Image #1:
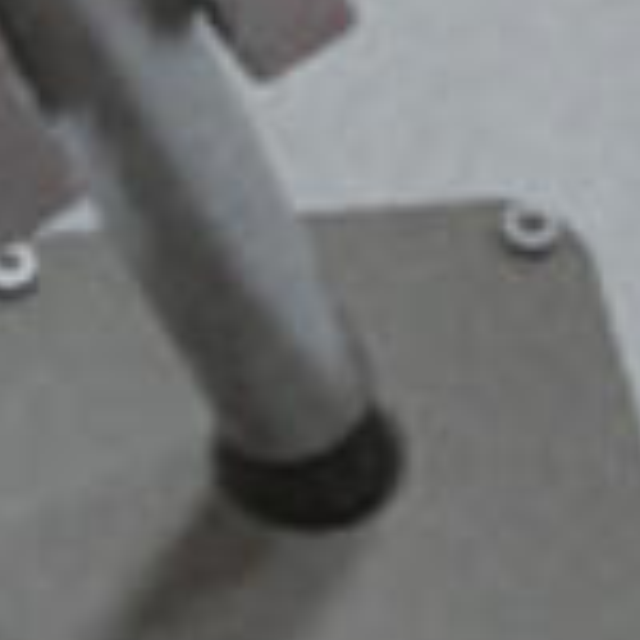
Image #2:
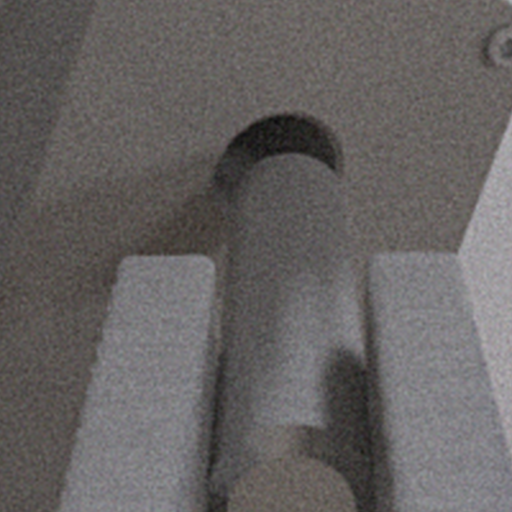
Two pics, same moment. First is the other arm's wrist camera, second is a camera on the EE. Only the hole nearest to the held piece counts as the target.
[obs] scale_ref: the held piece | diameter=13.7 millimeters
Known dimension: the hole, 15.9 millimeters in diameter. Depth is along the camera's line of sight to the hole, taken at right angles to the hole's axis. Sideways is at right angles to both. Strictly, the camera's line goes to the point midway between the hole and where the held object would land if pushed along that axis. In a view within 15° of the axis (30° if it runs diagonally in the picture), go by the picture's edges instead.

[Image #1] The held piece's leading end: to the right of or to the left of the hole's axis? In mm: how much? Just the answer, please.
1 mm left
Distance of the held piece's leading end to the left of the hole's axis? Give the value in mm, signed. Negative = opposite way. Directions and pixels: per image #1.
1
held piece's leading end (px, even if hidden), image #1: [301, 405]
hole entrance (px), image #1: [307, 453]
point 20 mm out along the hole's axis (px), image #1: [322, 303]
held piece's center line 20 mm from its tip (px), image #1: [223, 261]
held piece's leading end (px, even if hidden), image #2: [289, 203]
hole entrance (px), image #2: [277, 177]
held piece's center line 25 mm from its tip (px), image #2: [290, 288]
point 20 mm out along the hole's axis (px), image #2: [336, 257]
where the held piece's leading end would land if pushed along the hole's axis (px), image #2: [270, 177]
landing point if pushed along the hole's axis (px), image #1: [296, 454]
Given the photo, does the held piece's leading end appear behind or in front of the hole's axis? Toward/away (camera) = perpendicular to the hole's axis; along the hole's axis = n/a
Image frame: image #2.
in front
